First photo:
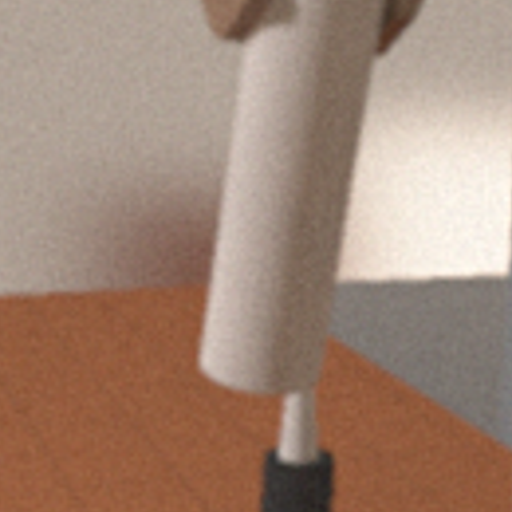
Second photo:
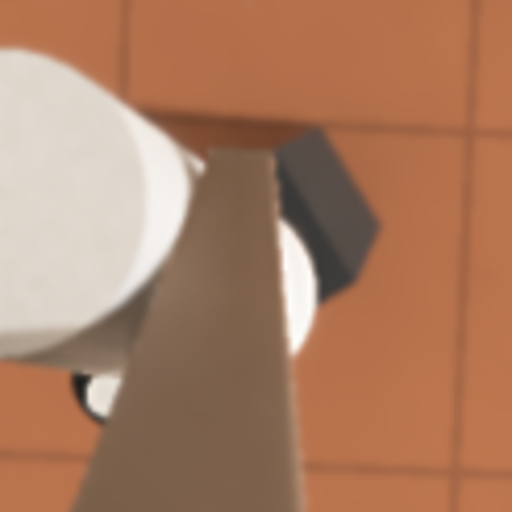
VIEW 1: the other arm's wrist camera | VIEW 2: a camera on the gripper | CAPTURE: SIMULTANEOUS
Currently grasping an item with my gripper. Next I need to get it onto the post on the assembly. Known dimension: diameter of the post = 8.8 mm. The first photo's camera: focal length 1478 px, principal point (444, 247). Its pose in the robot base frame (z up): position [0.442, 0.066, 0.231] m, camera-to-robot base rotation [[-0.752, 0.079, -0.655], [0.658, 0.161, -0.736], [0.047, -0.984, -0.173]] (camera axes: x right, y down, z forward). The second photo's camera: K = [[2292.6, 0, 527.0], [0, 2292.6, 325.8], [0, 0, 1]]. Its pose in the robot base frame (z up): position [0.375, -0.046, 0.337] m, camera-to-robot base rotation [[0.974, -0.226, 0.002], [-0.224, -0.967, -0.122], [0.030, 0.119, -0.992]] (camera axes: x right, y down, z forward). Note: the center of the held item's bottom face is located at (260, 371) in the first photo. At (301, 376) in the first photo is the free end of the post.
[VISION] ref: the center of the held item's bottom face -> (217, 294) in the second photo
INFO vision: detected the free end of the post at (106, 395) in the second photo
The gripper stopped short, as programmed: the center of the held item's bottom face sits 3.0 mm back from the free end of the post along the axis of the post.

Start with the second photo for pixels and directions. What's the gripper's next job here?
Swing the item's rear end 3 degrees right and 10 degrees down in the image, pivoting on its leading end. Move the item 7.7 mm left and 6.9 mm down in the image. Then slide it straight on.
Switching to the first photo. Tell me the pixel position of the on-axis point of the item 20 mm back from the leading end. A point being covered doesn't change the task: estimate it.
(288, 189)
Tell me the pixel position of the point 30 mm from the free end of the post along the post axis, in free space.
(309, 106)
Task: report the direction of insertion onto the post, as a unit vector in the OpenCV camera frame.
[-0.05, 0.98, 0.17]
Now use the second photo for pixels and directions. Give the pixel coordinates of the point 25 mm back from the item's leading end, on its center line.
(139, 262)
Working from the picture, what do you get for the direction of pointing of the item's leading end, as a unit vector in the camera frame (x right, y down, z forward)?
[0.03, 0.05, 1.00]
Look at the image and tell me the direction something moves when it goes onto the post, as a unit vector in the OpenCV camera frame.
[-0.03, -0.12, 0.99]
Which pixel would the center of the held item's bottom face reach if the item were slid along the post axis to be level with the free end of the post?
(222, 290)
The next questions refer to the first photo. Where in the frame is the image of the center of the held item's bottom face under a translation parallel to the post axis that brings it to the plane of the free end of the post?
(259, 398)
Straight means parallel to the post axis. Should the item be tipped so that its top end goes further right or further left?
left
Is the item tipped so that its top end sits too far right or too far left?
right
